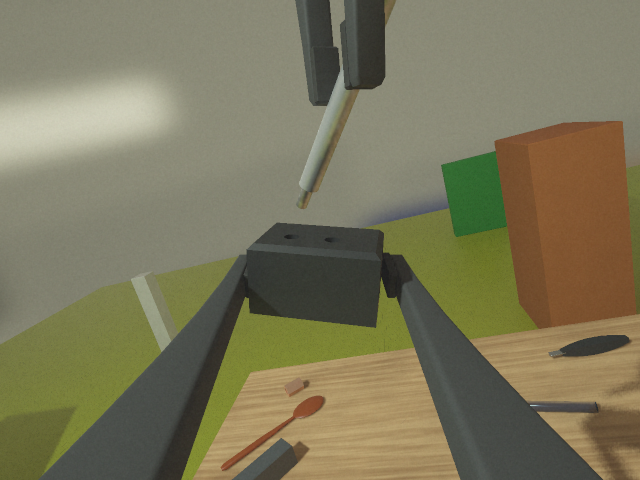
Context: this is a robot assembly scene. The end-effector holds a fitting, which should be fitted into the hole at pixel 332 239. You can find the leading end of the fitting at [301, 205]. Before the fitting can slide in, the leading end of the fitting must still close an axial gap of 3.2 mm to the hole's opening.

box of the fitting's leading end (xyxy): [295, 202, 306, 209]
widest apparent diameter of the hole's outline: 16 px
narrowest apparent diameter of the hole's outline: 5 px
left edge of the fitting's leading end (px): [295, 204]
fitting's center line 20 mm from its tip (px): [322, 152]
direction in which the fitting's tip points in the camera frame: [-0.33, 0.71, 0.62]
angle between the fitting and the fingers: 38.1°
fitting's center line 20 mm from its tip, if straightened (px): [301, 141]
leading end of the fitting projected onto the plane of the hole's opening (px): [301, 215]
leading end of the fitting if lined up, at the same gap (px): [332, 228]
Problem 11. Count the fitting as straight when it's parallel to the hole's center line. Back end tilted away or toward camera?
toward
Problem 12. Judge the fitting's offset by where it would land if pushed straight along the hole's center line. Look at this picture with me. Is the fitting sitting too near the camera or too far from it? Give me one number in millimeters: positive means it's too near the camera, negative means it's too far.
-25 mm
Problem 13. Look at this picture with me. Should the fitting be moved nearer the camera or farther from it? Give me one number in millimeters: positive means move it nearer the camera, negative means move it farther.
+25 mm
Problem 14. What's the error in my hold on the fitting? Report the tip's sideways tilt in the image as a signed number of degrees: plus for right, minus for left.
-18.4°
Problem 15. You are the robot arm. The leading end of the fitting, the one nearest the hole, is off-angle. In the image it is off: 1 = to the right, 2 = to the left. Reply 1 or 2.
2
